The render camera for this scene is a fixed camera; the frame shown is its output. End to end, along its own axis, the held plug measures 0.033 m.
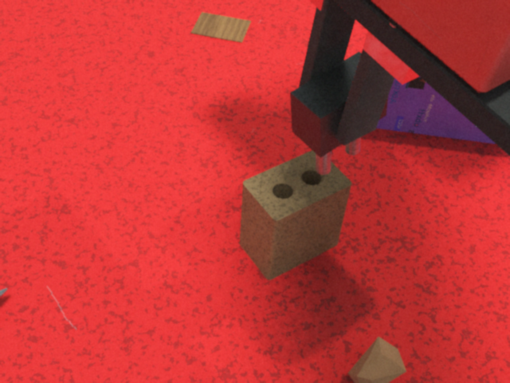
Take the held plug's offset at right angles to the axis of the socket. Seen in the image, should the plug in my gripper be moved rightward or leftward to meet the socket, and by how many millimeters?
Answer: Leftward, 11.6 mm
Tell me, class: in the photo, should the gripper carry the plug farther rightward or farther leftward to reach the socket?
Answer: It should carry it farther leftward.
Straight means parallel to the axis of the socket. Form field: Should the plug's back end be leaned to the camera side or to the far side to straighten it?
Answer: The back end should be leaned 7° to the far side.
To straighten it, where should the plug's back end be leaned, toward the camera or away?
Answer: It should be leaned away from the camera.
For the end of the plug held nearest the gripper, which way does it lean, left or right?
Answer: left
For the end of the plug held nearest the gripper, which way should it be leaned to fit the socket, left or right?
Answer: right
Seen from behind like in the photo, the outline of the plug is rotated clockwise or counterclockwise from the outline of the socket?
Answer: counterclockwise
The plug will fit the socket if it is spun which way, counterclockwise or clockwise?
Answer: clockwise
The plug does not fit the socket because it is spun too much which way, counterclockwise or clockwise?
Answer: counterclockwise
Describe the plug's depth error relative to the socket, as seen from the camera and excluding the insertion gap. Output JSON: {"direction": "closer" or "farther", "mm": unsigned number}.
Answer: {"direction": "closer", "mm": 3.5}
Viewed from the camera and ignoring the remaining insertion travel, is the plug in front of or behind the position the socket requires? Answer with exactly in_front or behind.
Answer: in_front
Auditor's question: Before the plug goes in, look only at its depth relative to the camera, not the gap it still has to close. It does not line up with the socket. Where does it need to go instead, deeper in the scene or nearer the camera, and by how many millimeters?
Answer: Deeper in the scene, 3.5 mm
